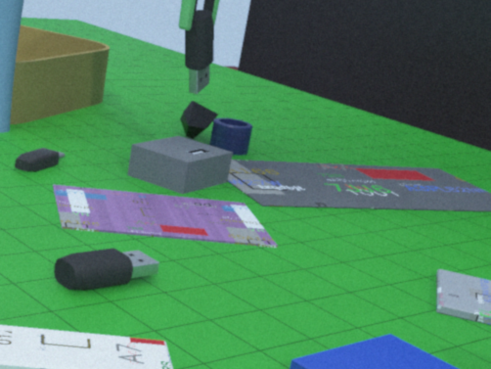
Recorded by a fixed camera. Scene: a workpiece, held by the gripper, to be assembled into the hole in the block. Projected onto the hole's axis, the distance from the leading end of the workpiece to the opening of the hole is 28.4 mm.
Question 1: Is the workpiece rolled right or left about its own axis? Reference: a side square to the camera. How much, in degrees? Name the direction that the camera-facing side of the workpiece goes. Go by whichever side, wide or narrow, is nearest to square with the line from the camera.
28° left

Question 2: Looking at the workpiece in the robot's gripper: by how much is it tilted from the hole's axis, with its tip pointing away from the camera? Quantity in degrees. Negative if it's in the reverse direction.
17

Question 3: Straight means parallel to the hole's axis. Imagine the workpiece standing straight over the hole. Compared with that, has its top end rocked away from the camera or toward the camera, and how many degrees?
Toward the camera, 17 degrees.

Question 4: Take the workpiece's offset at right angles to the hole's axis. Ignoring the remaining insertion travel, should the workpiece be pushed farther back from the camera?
No.

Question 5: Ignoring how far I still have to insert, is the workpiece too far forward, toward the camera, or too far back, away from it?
It's too far back.

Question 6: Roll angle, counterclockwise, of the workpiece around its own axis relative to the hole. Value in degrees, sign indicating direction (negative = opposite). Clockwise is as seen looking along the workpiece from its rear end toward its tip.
6

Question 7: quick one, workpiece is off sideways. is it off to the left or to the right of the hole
to the left

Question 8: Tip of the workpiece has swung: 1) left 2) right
2
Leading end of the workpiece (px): (199, 88)
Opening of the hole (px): (198, 151)
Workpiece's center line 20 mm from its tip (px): (199, 46)
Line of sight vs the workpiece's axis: 63°
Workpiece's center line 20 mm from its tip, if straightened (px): (206, 43)
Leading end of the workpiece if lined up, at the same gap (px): (209, 90)
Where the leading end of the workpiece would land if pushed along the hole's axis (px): (188, 148)
